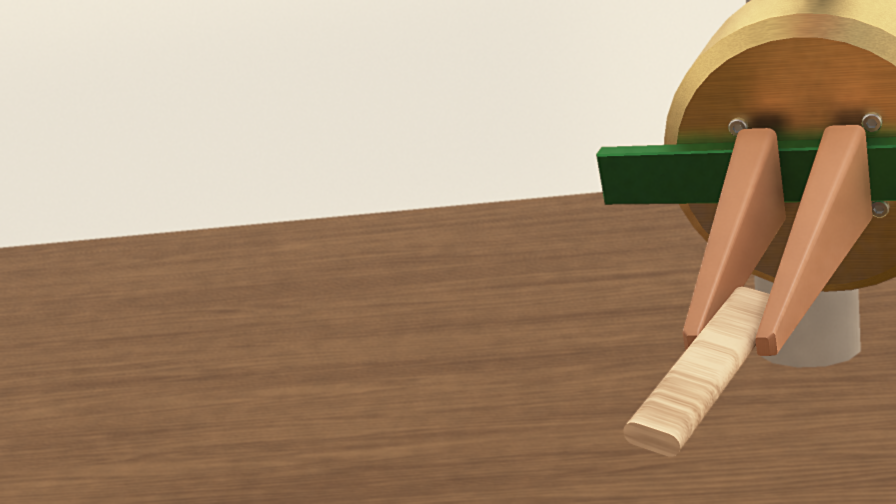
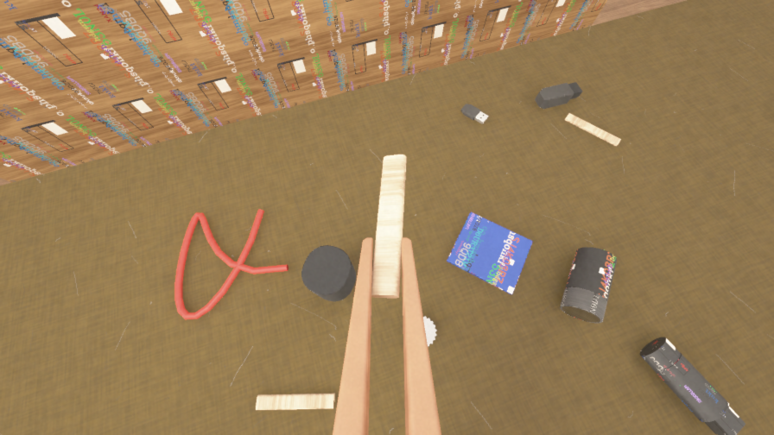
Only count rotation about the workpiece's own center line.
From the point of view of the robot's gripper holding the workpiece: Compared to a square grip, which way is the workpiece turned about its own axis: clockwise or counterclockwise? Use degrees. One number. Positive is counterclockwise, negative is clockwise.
+14.5
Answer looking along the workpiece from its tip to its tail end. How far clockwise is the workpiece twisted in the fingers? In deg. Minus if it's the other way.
+14.5
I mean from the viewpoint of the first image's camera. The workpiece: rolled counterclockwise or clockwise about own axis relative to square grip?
clockwise
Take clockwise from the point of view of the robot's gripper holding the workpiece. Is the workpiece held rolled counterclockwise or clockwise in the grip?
counterclockwise
